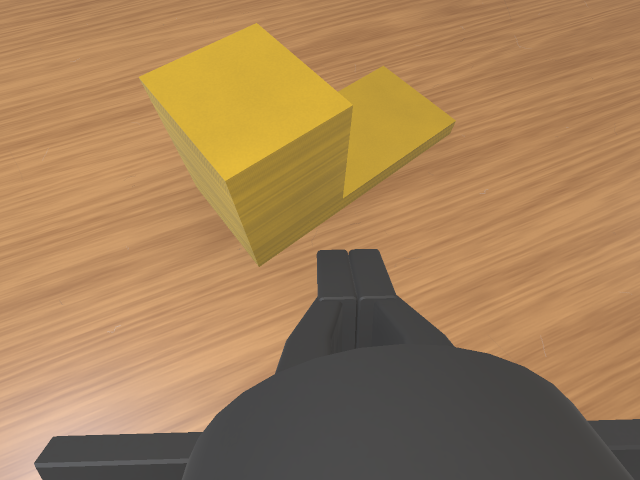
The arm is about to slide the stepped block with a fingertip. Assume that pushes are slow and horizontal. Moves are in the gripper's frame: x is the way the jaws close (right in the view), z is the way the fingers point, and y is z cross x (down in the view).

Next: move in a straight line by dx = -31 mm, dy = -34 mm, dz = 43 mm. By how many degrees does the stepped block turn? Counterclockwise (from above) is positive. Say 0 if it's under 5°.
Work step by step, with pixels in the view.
The push goes from [347, 279] to [269, 165].
In the view, it goes mostly up.
The center of mass is at [283, 149].
The push's line passes left of the center of mass.
Pushing up, left of the center of mass, turns it clockwise.
Answer: -21
